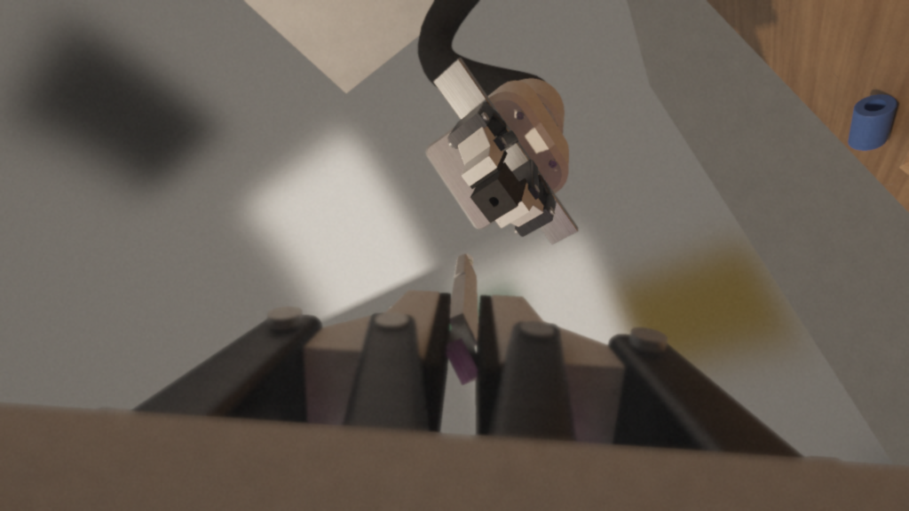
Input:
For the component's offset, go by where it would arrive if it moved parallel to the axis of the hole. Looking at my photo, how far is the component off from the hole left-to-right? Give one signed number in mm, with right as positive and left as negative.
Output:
-1.1 mm
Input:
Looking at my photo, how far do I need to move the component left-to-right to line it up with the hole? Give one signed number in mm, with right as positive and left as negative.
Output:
+1.1 mm
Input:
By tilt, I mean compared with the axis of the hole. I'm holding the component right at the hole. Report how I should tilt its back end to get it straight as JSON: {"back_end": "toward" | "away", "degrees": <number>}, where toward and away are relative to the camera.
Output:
{"back_end": "away", "degrees": 21}
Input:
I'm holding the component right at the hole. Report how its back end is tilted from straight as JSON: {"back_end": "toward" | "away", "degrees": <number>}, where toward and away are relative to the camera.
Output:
{"back_end": "toward", "degrees": 21}
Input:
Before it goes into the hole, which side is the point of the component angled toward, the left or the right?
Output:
It's angled toward the left.
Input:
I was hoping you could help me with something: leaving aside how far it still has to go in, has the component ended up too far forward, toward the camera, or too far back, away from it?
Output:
back
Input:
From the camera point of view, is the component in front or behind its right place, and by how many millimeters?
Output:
Behind, 1.6 mm
